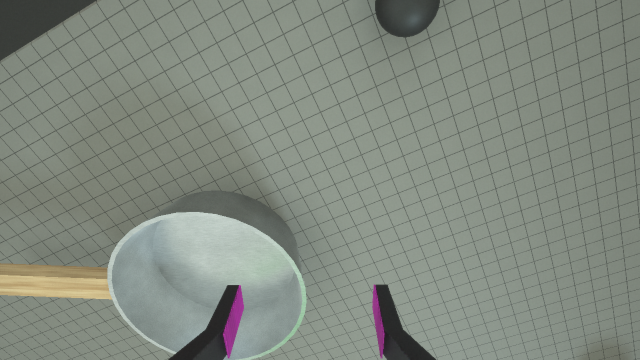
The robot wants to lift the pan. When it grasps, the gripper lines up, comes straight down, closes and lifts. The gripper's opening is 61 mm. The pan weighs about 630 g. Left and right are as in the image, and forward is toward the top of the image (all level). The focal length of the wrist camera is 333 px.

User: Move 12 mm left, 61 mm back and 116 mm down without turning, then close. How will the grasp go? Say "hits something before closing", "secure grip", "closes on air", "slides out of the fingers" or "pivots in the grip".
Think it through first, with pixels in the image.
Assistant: Open fingertips: [266, 249] and [336, 249]
Their height above the table: 25 mm
Way in: clear.
The fingers overlap it by 28 mm from their tips.
Width at the pads: 13 mm
Once gripped, the pads press on it about 20° from head-on.
Weight: about 630 g
Center of mass: [212, 268], 83 mm horizontally from the middle of where it's gripped
That's more twist than the pads can resist.
Answer: pivots in the grip

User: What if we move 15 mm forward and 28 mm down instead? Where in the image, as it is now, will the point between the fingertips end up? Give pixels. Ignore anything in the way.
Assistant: [309, 234]

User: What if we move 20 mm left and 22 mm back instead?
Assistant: [267, 329]

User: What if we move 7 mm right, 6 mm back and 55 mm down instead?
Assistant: [322, 238]

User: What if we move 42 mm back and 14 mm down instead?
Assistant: [309, 335]
